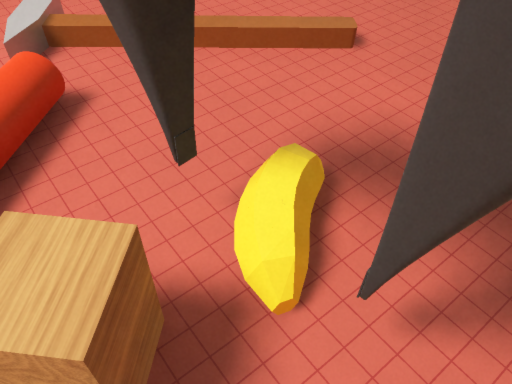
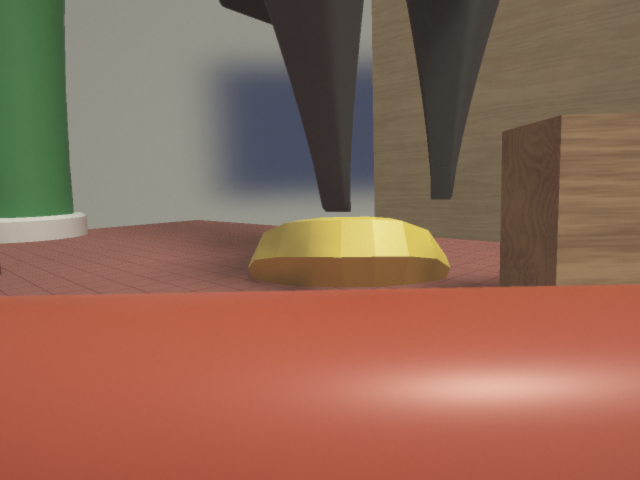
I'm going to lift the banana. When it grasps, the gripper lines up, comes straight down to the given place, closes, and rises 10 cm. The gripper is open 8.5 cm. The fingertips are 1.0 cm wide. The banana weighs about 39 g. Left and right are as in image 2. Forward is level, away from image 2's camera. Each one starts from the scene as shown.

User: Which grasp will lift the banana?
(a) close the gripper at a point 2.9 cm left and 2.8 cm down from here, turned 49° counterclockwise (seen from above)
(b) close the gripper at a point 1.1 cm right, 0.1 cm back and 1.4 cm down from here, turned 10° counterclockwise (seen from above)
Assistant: (a)

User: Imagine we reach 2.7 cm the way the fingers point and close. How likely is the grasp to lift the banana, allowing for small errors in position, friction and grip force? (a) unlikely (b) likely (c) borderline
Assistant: b

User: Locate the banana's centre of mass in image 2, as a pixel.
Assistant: (344, 252)

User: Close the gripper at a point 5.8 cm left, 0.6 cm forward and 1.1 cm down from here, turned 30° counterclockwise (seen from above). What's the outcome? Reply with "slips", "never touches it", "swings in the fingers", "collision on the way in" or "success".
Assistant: slips

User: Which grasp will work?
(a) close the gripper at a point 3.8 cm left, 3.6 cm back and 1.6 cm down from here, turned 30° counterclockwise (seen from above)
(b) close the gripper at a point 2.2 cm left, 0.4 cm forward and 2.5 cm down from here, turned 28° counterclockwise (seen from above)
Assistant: (b)

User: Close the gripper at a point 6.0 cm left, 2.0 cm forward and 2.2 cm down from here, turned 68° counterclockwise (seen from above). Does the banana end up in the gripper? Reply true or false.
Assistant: false

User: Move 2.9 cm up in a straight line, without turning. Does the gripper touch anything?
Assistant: No.

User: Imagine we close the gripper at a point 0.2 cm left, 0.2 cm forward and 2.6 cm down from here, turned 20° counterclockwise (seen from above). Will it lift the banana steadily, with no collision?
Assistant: Yes.

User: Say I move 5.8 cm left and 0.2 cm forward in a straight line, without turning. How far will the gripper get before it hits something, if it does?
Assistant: All the way

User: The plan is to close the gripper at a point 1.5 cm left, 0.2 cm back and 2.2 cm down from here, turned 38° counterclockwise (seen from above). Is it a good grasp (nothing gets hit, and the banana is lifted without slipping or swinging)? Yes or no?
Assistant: Yes
